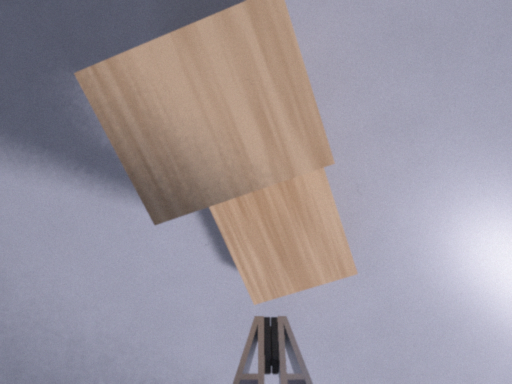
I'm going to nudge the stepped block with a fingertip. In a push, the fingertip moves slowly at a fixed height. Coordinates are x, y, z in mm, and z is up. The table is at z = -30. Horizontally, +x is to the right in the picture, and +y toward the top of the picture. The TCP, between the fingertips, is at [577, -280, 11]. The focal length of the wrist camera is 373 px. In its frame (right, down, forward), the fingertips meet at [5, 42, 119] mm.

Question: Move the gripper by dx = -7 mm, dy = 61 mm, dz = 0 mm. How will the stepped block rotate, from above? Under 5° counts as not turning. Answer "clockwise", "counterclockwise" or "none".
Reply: none

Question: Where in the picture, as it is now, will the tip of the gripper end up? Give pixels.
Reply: [246, 134]
